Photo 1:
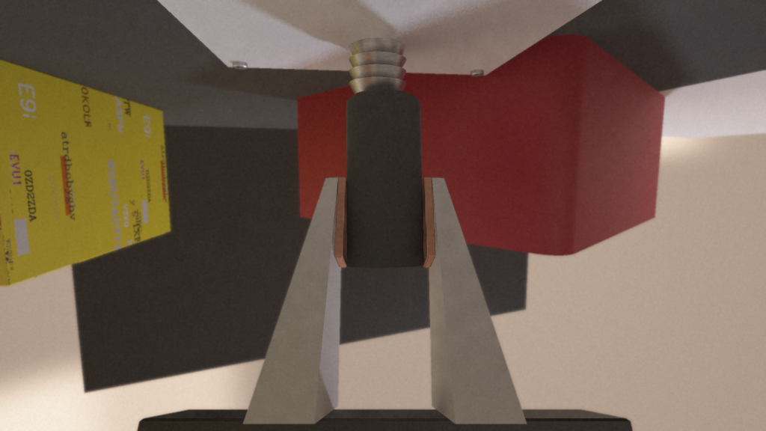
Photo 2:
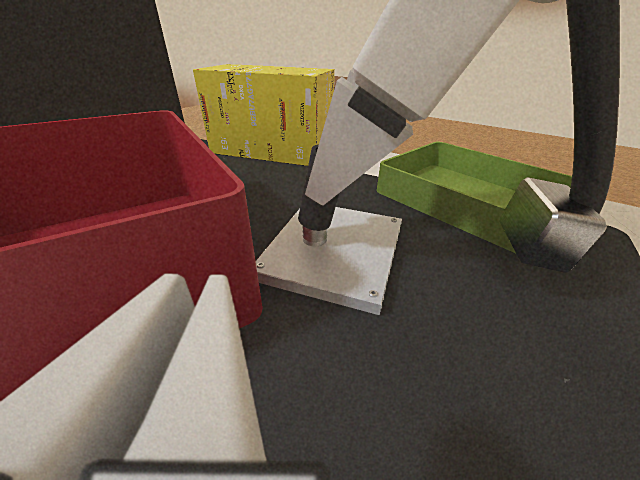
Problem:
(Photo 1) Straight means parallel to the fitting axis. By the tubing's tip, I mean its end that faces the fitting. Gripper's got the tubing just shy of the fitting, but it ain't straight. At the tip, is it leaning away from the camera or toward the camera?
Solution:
Away
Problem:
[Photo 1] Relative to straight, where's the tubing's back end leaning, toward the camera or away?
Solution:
It's leaning toward the camera.
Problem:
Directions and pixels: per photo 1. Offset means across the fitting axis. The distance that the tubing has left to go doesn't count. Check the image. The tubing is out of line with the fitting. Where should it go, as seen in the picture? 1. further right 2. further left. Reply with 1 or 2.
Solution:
2
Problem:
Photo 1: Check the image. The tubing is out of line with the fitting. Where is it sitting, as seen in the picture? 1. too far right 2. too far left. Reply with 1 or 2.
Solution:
1
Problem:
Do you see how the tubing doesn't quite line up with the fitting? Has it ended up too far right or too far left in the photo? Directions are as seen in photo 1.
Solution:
It's ended up too far right.
